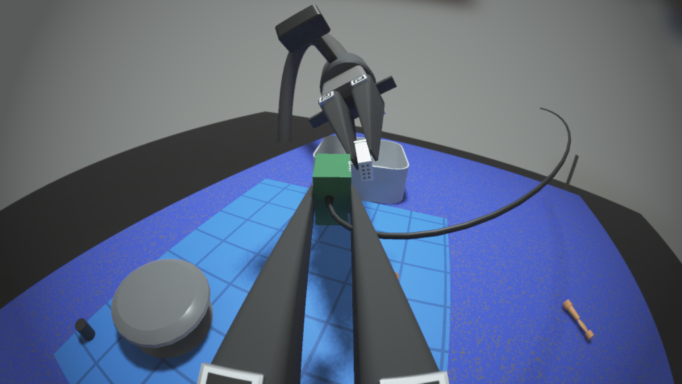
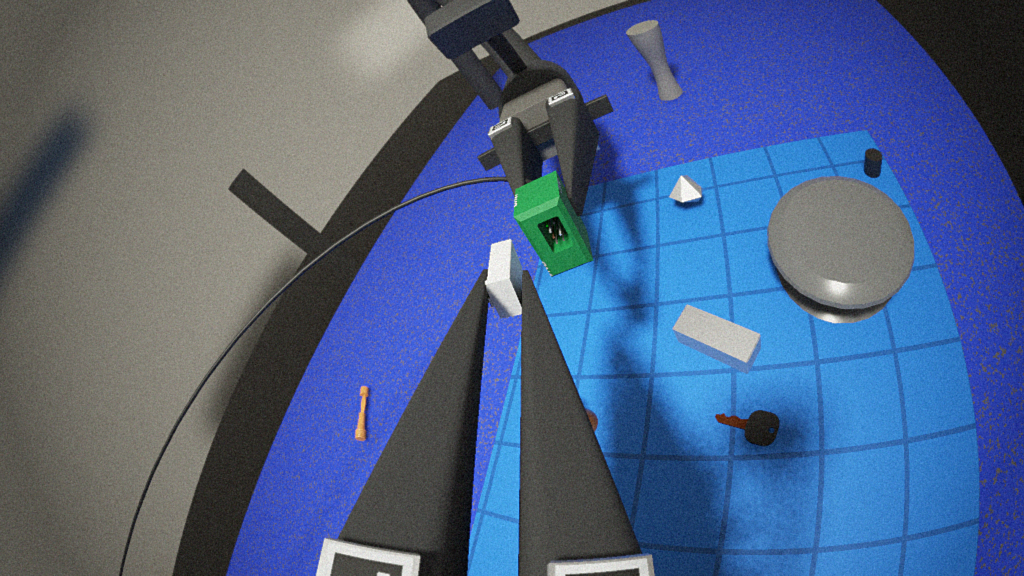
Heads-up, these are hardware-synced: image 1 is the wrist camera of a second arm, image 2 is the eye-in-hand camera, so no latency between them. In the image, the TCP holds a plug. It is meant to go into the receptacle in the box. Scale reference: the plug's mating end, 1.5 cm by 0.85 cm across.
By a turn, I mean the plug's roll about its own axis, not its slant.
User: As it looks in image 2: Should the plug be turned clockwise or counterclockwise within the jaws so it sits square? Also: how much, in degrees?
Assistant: 19° clockwise

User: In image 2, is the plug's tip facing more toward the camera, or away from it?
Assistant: away

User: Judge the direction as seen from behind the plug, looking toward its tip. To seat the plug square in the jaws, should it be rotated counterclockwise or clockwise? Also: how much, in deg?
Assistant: 19° clockwise

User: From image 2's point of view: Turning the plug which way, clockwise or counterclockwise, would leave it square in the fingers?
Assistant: clockwise

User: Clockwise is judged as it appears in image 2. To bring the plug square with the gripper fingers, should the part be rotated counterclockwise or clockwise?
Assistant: clockwise
